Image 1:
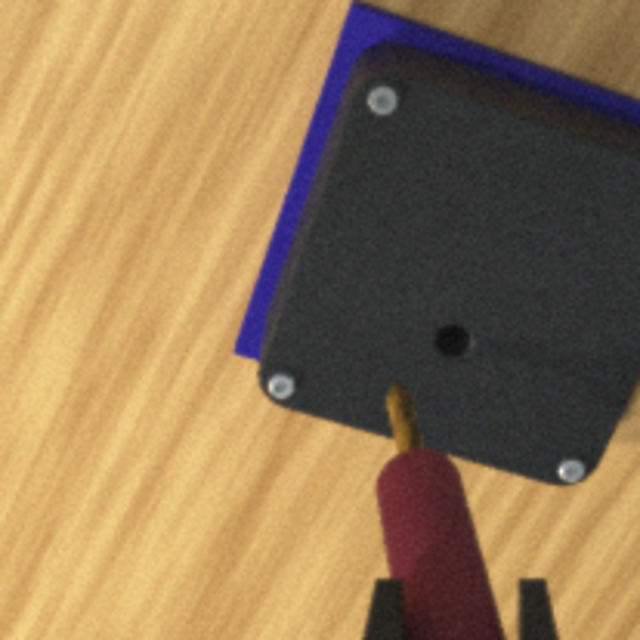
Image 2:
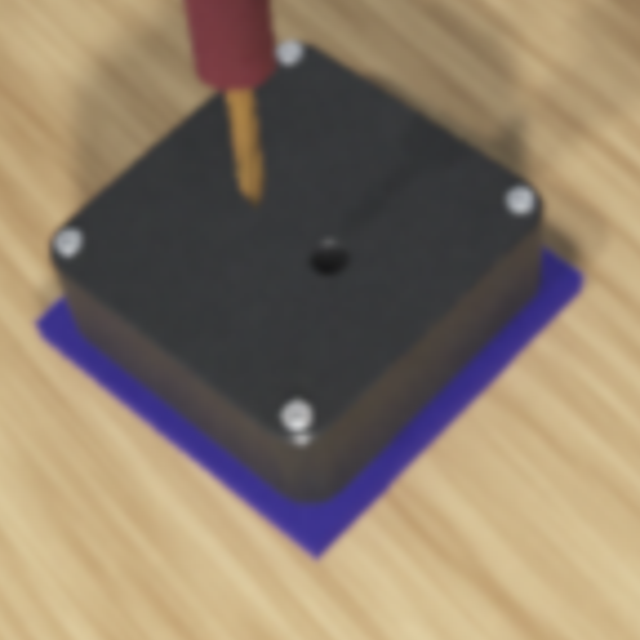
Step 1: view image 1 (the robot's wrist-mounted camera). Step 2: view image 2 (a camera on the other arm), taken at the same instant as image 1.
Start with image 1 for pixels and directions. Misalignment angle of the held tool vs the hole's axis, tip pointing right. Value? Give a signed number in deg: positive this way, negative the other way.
-5
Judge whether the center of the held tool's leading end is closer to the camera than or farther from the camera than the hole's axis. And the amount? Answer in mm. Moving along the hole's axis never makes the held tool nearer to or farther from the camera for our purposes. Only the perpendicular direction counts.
Closer, 7.0 mm
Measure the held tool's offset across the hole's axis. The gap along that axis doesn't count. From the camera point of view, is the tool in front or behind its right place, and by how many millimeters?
In front, 7.0 mm
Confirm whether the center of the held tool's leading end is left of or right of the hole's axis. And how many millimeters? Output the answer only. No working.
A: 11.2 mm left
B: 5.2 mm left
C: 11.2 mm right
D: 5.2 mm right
A
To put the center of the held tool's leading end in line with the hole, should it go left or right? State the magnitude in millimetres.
Right, 11.2 mm
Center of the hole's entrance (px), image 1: (453, 342)
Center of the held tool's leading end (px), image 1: (395, 382)
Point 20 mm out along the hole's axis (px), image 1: (460, 390)
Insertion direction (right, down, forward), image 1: [-0.07, -0.38, 0.92]
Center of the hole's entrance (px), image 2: (329, 258)
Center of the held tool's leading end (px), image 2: (255, 207)
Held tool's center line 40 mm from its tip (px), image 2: (231, 34)
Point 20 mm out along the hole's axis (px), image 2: (319, 192)
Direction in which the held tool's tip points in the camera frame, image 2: [0.01, 0.49, 0.87]
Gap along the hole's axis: 27.7 mm
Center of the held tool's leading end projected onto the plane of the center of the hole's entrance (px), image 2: (274, 298)
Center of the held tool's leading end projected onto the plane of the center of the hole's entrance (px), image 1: (392, 315)
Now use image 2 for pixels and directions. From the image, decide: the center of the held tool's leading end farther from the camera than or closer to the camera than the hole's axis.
Closer
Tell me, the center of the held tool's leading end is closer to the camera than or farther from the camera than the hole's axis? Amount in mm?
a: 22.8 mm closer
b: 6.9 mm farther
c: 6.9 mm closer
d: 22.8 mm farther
c
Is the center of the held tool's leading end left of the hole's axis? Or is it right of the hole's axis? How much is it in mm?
Left, 11.3 mm
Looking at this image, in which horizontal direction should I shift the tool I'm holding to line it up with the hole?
To the right.
